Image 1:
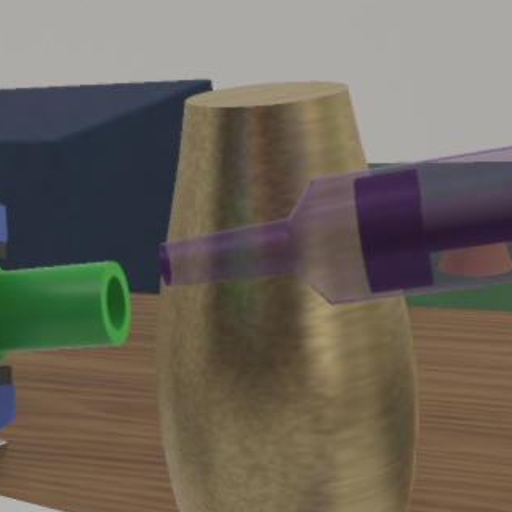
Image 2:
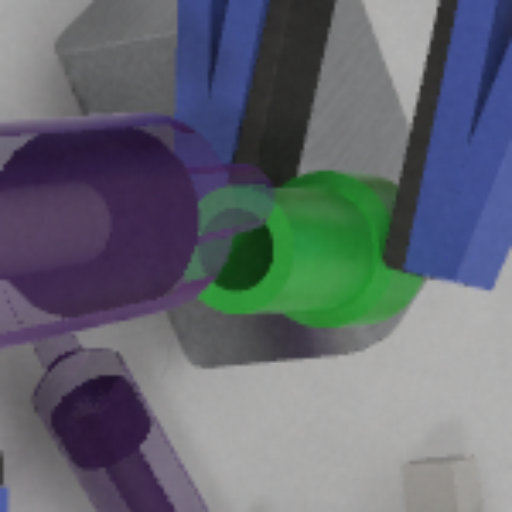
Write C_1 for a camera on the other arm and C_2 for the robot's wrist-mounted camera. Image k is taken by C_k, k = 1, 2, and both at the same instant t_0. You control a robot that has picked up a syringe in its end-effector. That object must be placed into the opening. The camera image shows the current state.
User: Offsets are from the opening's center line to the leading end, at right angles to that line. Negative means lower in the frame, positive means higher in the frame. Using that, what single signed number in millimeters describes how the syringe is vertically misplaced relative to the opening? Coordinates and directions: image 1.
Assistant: +4 mm
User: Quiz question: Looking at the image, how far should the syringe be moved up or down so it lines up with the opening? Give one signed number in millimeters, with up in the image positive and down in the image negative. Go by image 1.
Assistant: -4 mm
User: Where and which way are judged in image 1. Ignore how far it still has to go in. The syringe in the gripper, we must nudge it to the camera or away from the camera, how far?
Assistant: Away from the camera, 4 mm.
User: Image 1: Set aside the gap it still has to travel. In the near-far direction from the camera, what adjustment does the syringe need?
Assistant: Move it farther from the camera.
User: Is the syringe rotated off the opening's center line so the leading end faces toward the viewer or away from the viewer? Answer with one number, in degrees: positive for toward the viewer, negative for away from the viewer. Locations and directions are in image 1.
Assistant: 4
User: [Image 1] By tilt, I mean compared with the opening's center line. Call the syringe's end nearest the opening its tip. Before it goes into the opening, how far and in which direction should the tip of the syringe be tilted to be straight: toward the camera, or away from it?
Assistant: 4° away from the camera
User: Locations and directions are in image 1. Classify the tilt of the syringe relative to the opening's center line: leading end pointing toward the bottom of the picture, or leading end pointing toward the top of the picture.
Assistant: Down
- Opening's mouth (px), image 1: (116, 303)
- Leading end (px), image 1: (165, 265)
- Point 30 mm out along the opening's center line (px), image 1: (385, 281)
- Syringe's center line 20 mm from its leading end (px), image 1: (353, 237)
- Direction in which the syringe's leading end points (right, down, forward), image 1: [-0.93, 0.14, 0.34]
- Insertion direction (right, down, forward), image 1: [-0.91, 0.09, 0.41]
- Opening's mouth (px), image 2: (235, 249)
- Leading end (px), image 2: (244, 197)
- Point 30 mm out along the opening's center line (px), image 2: (32, 250)
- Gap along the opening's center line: 8 mm
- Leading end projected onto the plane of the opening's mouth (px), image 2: (289, 198)
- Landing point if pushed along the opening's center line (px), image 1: (99, 270)
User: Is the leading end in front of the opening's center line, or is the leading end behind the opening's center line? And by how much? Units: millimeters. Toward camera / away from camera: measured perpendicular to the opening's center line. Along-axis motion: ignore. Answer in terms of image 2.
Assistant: In front, 4 mm
